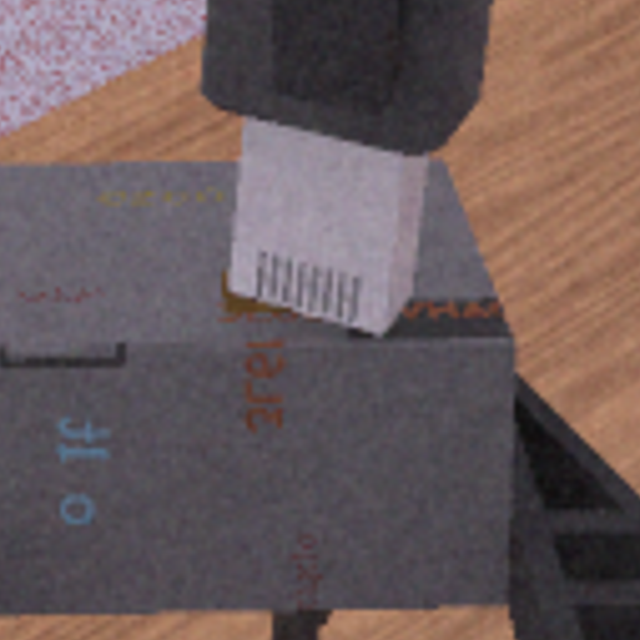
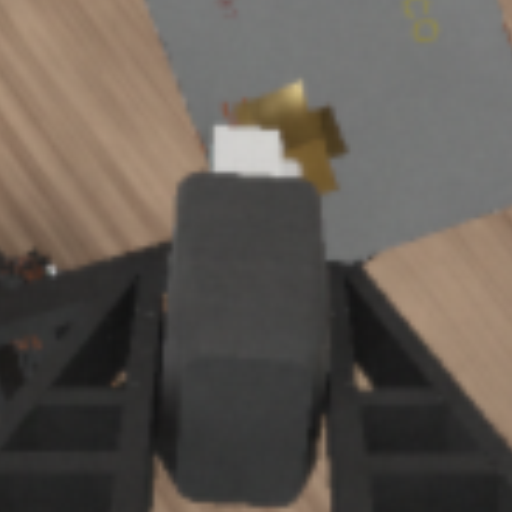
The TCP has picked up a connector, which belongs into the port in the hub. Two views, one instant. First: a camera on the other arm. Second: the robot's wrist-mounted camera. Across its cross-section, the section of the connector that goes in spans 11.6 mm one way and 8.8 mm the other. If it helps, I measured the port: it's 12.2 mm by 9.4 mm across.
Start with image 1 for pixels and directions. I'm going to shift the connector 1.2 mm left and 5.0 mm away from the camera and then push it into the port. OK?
Not yet. Swing the connector's tail end 5° left and 3° away from the camera, pivoting on its tip. Turn it 25° counterclockwise, as seen from its tail end. Then make that move, and guide it straight in.
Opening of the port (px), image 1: (304, 290)
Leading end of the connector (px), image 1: (320, 294)
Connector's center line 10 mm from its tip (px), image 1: (333, 167)
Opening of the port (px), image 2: (286, 147)
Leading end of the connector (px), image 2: (242, 179)
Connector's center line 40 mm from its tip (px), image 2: (243, 425)
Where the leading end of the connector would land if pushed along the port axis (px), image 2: (242, 171)
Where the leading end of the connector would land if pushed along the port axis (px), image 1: (320, 322)
